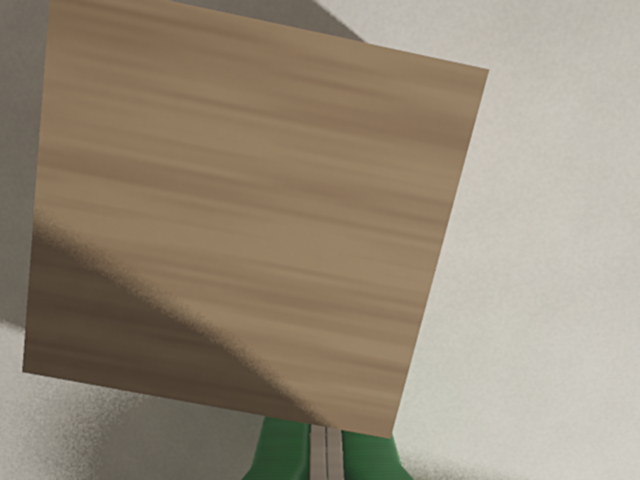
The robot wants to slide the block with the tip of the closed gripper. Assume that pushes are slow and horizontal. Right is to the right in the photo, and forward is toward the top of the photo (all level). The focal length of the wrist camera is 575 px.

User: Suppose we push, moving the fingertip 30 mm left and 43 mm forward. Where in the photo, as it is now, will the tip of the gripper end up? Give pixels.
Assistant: (148, 182)

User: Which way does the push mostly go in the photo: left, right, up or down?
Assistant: up

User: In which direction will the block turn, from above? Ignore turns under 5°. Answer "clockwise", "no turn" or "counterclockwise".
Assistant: clockwise
